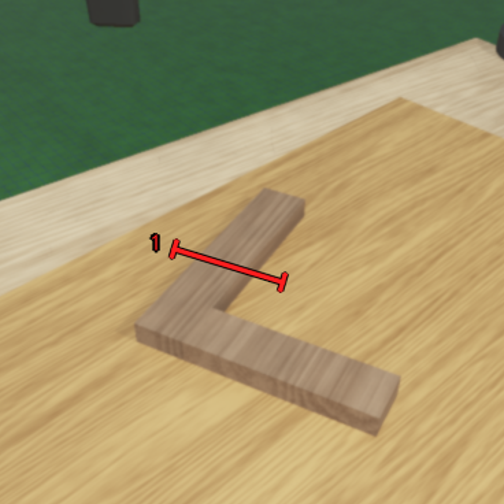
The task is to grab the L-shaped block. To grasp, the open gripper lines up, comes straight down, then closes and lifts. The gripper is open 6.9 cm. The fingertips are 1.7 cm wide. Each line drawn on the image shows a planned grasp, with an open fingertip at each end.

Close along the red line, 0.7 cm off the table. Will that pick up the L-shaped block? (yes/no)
yes
